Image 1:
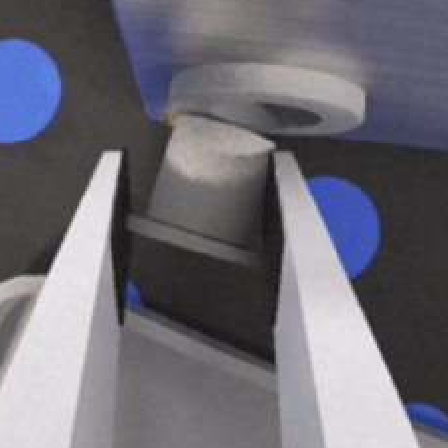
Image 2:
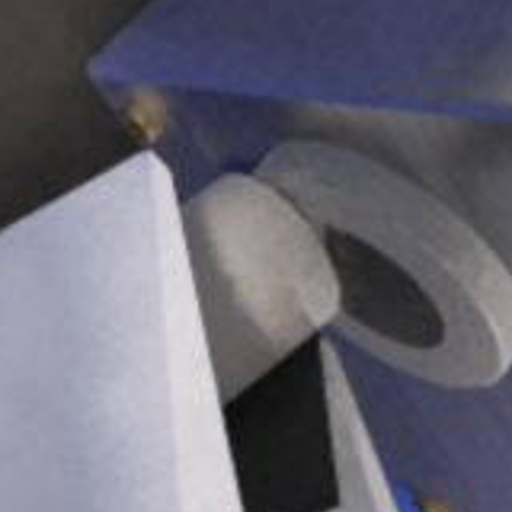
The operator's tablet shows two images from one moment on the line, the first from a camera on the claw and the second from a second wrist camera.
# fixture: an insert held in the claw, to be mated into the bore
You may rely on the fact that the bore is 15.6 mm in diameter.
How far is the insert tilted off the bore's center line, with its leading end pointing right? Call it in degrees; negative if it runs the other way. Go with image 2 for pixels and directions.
+10
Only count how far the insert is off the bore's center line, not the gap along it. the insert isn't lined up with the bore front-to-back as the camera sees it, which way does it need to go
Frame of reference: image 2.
forward, toward the camera
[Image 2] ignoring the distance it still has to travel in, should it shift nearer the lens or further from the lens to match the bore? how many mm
nearer the lens, 2.1 mm
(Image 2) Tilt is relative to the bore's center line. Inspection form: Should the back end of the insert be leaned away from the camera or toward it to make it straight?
The back end should be leaned 6° away from the camera.
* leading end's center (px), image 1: (226, 132)
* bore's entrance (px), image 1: (265, 115)
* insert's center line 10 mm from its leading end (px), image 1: (206, 197)
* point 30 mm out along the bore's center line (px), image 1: (245, 334)
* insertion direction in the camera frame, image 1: [0.10, -0.99, 0.12]
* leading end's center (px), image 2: (274, 249)
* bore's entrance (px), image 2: (366, 287)
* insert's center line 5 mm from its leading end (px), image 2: (230, 282)
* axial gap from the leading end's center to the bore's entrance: 0.0017 m
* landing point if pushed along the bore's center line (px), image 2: (286, 234)
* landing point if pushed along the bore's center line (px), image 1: (228, 121)
